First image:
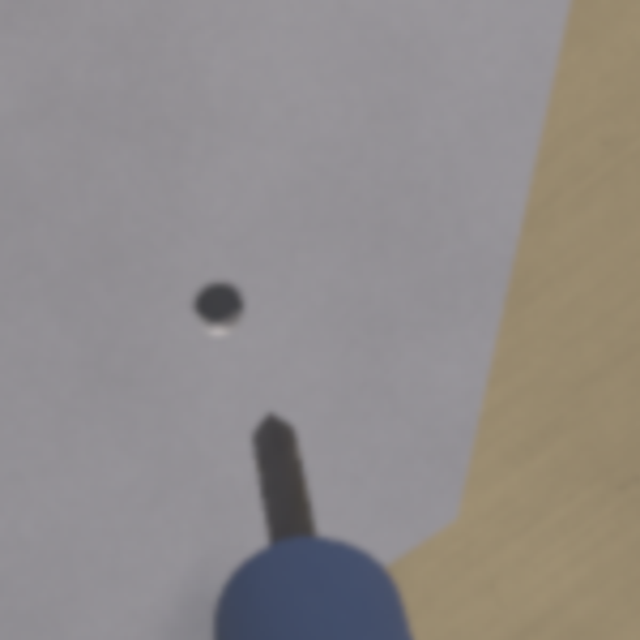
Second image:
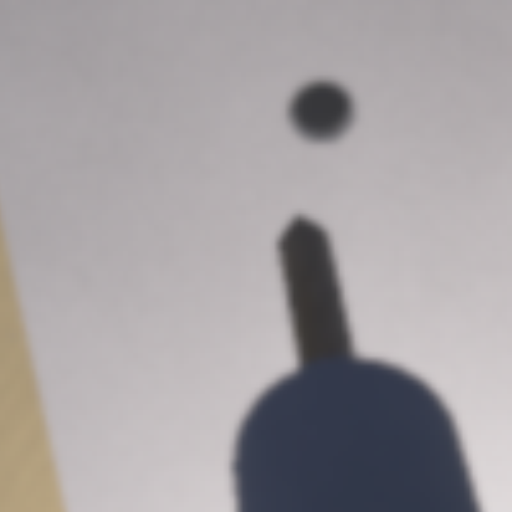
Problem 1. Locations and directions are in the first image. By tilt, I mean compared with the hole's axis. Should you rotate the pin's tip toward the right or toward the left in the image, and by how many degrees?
Toward the left, 2.1°
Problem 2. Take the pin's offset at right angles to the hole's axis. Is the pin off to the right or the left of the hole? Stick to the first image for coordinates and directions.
It's off to the right.
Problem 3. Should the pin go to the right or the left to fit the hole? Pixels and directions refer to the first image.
It should go to the left.
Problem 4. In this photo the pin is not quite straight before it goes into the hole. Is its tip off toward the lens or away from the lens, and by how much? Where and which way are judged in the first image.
Away from the lens, 1.6°
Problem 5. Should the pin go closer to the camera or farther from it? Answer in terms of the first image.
Closer
